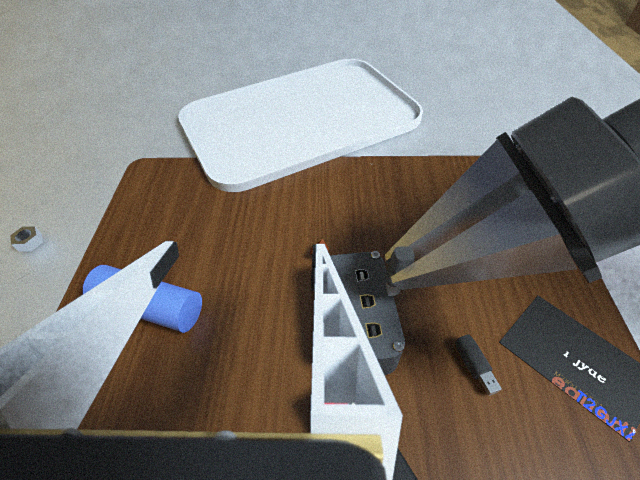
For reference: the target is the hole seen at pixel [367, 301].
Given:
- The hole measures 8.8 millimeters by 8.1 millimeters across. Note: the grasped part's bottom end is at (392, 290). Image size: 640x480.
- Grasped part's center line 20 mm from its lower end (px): (398, 271)
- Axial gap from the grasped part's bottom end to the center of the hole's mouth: 10.9 mm
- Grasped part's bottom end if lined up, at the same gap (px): (369, 292)
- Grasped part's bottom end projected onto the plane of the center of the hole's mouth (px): (390, 299)

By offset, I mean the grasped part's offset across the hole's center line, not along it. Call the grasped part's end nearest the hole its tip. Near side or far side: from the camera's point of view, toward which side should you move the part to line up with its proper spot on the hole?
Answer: Near side

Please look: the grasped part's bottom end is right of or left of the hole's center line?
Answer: Right

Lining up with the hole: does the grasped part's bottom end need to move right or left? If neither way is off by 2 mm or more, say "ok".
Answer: Left

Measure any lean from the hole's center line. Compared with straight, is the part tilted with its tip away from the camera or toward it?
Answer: It's tilted with its tip toward the camera.

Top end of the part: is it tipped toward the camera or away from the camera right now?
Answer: away
